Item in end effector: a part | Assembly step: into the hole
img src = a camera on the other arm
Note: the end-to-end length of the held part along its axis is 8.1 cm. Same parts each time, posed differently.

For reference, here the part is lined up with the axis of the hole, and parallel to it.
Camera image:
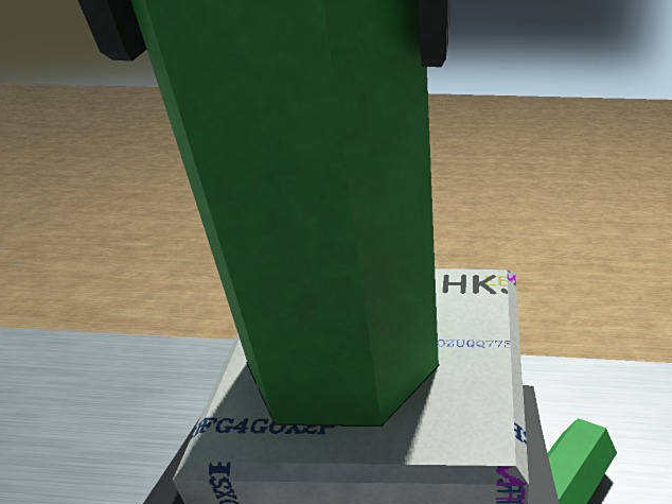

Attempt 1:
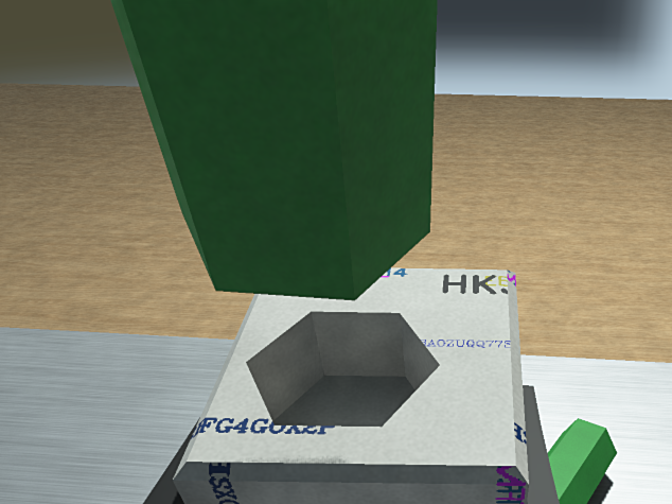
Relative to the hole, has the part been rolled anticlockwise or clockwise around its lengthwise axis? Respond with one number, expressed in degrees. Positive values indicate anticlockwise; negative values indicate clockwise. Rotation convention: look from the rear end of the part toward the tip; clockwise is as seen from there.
0

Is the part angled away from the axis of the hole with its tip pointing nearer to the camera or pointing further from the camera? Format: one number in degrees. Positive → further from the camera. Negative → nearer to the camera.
8

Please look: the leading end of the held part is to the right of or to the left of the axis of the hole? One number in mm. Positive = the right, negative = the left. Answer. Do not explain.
-1.4

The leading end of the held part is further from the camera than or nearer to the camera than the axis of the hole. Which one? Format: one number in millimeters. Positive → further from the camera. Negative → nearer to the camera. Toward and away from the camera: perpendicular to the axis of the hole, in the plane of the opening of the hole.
-4.7

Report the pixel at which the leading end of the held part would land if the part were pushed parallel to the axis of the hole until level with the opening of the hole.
(338, 382)

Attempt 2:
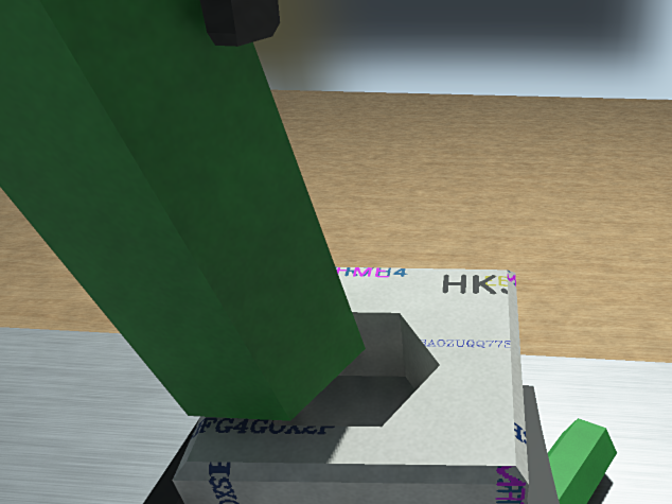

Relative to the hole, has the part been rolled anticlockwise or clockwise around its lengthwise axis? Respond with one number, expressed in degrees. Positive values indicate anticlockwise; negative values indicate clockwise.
-7

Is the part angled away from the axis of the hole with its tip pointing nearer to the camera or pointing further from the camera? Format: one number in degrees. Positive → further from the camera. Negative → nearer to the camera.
6

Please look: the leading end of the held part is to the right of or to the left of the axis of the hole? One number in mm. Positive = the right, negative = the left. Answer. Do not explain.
-11.6

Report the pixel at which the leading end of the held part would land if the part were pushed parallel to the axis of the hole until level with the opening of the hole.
(275, 371)

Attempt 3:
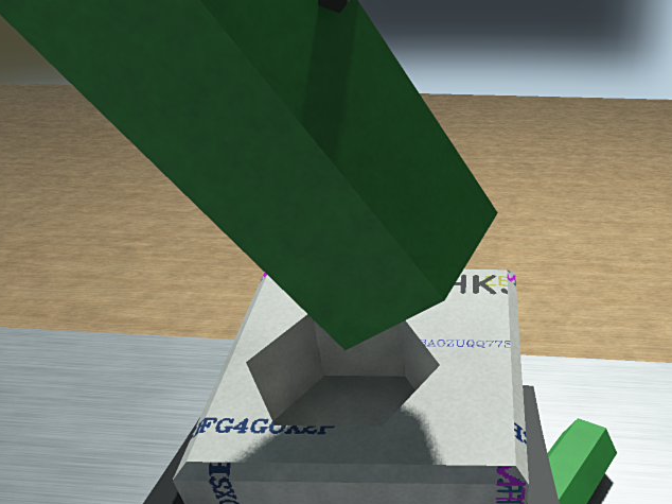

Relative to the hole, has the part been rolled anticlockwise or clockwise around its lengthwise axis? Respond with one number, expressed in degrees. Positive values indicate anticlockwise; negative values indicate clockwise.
0

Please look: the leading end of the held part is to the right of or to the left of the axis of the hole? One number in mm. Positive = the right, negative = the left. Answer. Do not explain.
11.8

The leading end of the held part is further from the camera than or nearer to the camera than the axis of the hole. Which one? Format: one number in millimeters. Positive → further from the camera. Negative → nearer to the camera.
-3.4

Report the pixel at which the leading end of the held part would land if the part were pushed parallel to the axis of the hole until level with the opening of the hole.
(410, 368)

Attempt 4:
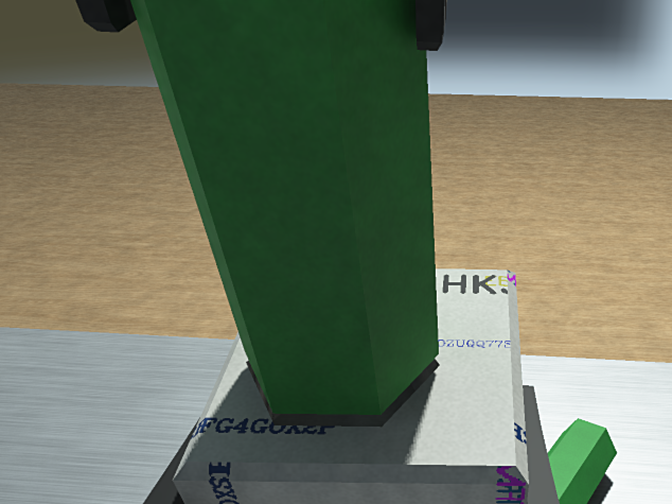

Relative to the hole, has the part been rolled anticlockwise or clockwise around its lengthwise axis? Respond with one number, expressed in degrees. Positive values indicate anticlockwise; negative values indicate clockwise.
0

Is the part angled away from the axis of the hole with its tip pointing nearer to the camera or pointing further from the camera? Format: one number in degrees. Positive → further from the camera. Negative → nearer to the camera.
0

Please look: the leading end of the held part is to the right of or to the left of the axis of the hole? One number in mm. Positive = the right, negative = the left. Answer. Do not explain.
0.1

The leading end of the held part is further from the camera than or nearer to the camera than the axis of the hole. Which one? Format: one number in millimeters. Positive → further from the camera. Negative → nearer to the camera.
0.0

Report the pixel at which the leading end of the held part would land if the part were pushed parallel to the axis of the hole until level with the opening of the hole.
(343, 363)

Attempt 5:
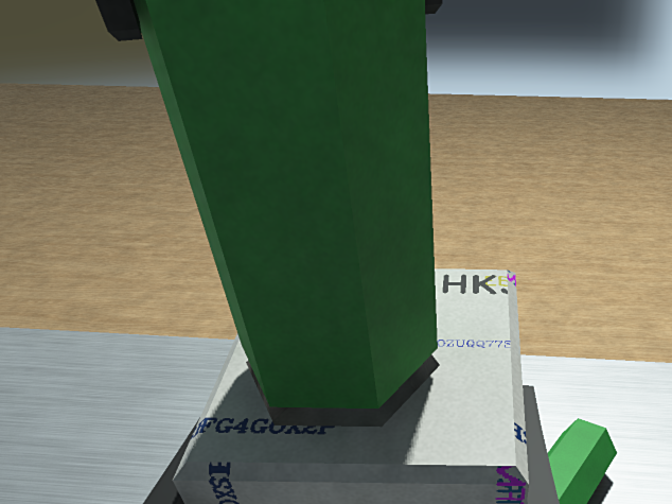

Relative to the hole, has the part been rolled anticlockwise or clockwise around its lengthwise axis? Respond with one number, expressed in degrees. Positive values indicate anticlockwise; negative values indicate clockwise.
0

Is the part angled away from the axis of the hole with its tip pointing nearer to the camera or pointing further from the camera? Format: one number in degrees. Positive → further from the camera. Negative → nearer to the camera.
0

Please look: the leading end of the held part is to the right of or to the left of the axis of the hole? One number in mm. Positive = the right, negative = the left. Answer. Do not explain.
-0.1

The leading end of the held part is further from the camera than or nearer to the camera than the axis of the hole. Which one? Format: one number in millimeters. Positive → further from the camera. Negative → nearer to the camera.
0.1

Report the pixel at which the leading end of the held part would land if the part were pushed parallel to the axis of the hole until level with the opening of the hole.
(342, 363)

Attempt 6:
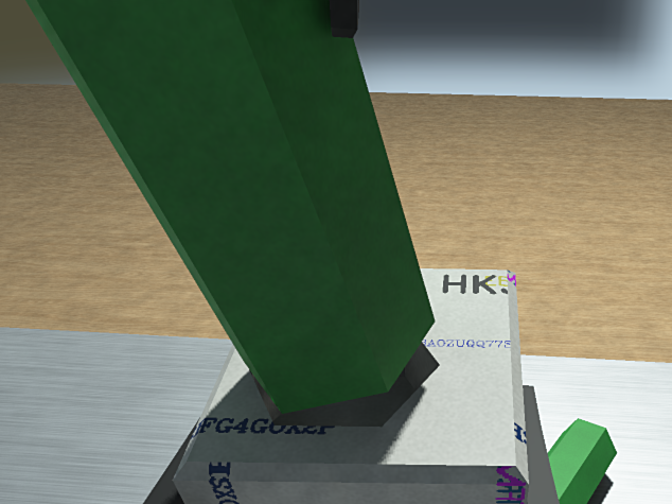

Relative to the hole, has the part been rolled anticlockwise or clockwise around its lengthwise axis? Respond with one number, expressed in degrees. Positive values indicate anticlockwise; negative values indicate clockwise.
7

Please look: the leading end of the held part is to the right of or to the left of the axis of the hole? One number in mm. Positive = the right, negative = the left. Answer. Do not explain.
0.0

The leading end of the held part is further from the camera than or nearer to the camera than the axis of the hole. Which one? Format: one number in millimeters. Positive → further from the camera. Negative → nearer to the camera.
-0.1

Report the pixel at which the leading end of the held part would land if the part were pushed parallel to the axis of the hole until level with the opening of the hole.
(343, 363)

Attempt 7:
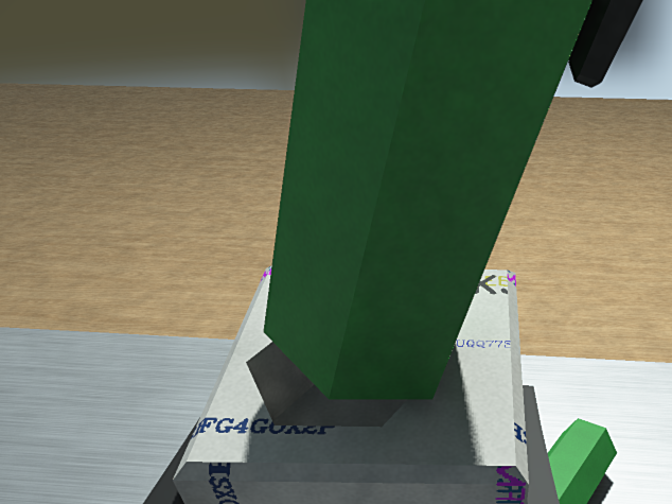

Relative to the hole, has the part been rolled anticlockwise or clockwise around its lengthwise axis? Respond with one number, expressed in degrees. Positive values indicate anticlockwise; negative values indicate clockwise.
18

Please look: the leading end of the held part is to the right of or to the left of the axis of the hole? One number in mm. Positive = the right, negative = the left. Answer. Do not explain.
4.7

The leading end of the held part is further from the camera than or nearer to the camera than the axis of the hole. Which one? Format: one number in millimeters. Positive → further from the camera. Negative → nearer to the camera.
0.0

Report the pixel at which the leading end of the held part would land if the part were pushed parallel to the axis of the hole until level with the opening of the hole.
(369, 359)
